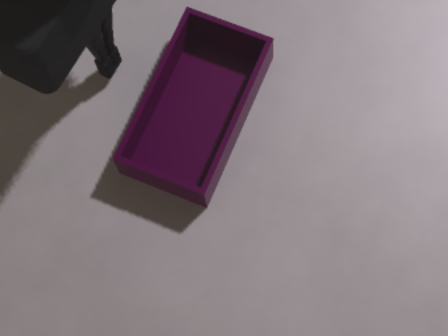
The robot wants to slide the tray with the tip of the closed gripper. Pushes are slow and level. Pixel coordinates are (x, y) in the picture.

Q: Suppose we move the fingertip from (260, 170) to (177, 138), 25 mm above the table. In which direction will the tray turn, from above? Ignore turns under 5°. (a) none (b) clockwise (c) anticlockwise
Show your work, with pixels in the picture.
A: In the picture, it goes mostly left.
The center of mass is at (197, 107). Projected to the push's height, it's at (195, 101).
The push's line passes below the center of mass.
Pushing left, below the center of mass, turns it clockwise.
Answer: b
